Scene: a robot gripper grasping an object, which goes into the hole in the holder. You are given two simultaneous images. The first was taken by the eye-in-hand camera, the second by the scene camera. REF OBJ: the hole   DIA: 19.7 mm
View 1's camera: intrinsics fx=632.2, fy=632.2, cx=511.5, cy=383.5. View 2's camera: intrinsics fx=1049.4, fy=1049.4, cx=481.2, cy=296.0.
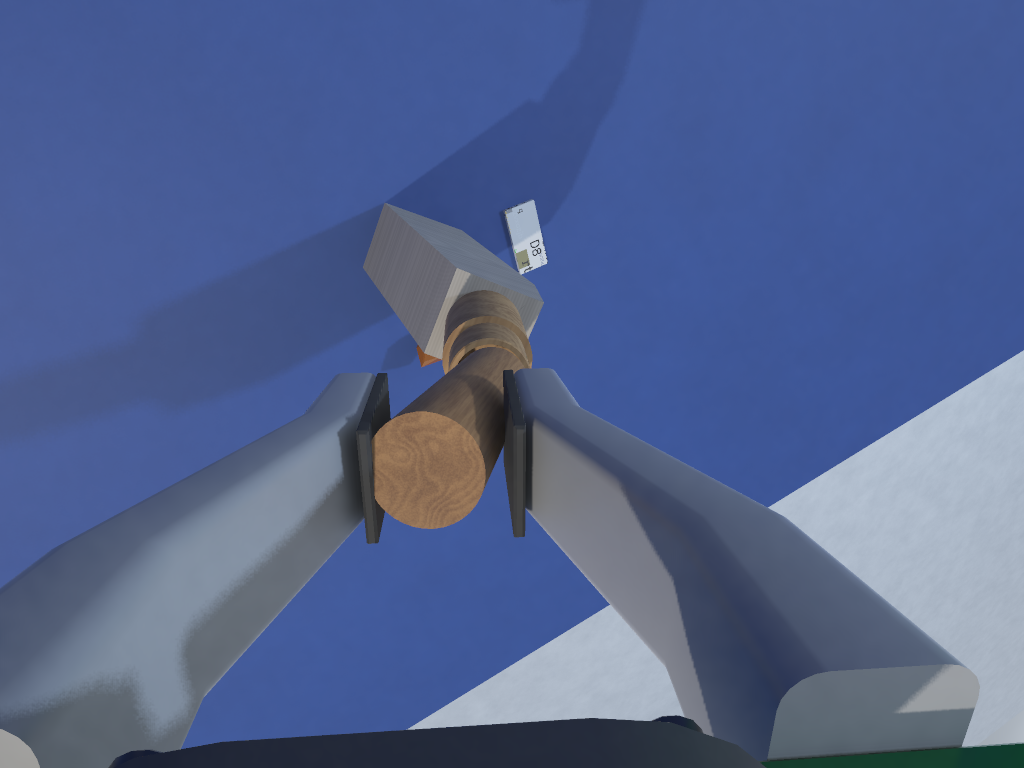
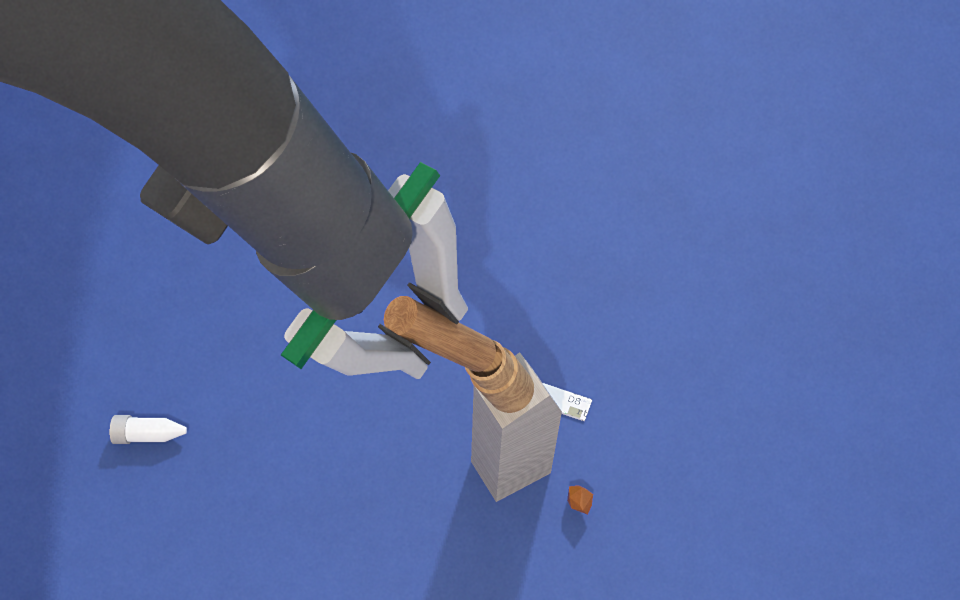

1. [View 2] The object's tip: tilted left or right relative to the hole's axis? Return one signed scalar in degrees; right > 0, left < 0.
+14

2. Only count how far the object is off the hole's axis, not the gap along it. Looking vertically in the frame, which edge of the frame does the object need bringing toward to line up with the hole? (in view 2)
The bottom edge

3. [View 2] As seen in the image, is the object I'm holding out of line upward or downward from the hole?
upward

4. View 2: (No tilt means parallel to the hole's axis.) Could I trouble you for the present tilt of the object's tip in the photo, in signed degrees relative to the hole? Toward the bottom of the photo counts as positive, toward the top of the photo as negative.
-3°

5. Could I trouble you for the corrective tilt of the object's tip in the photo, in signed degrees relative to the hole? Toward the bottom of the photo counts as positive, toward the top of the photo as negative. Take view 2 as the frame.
+3°

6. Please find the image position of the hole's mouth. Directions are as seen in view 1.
(489, 378)

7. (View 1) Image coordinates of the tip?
(492, 382)

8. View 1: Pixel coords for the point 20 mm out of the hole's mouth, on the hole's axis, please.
(493, 406)

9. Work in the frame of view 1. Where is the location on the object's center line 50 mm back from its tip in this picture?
(453, 433)

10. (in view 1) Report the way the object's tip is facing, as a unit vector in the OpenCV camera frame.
[0.12, -0.19, 0.97]

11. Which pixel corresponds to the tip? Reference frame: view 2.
(480, 353)

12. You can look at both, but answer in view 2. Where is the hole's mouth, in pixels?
(484, 359)

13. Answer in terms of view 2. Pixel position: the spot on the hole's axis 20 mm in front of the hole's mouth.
(473, 346)

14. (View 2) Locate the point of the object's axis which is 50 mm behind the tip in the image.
(426, 328)

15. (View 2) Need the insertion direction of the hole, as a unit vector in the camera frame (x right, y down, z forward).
[0.29, 0.39, 0.87]

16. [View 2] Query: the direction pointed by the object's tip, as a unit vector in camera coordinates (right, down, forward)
[0.52, 0.29, 0.80]

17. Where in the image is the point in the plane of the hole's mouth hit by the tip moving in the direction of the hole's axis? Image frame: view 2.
(483, 357)

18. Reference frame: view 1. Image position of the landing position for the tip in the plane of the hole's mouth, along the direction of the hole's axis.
(491, 374)
